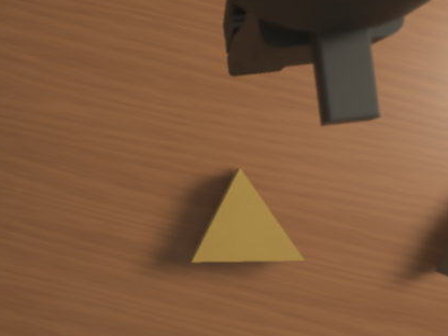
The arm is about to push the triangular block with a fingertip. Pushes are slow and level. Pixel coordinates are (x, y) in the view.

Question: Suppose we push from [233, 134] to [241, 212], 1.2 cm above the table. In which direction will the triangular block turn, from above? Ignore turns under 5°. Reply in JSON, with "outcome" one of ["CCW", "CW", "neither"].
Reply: {"outcome": "neither"}

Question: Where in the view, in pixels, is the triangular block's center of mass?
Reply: [243, 228]

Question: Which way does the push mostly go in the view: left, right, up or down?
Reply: down
